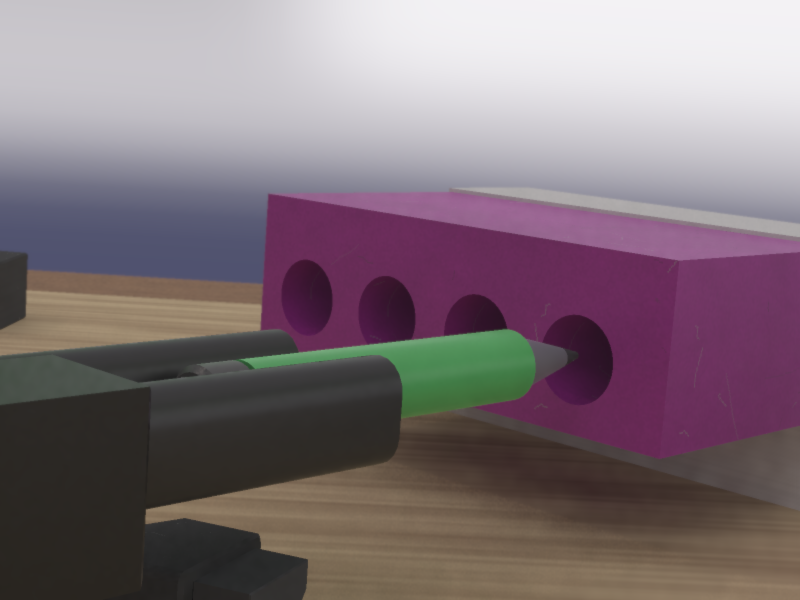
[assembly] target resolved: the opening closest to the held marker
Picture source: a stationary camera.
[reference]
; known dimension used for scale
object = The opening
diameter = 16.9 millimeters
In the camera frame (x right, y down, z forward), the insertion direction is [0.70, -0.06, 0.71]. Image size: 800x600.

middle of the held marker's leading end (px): [575, 355]
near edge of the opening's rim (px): [612, 354]
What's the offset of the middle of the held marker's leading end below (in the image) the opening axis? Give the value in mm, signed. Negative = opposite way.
-0.9
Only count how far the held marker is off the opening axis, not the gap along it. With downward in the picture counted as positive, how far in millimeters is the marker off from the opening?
-0.9 mm
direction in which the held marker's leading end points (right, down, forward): [0.70, -0.06, 0.71]
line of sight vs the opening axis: 38°
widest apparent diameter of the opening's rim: 91 px
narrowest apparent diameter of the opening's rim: 72 px
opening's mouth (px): [576, 360]
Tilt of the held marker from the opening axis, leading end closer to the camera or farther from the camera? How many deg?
0°
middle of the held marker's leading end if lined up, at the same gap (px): [575, 360]
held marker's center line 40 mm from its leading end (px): [428, 375]
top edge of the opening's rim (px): [569, 315]
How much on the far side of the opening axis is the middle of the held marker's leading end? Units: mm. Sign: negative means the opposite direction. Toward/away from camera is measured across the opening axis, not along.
-0.3
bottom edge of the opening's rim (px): [582, 405]
